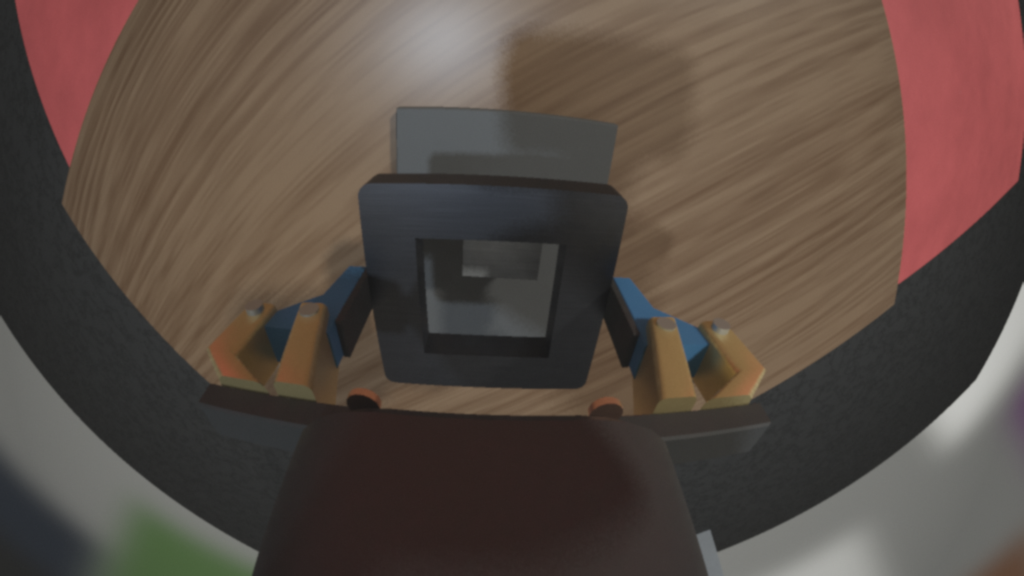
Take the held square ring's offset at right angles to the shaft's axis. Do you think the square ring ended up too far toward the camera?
No
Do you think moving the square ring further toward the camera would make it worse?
No
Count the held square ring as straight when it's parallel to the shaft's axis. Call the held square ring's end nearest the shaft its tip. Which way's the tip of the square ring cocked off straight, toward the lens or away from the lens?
Away
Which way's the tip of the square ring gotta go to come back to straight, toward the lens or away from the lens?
Toward
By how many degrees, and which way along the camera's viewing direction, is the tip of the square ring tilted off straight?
2° away from the camera
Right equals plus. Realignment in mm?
3.9 mm
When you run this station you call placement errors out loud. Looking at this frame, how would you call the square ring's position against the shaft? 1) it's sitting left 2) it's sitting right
1
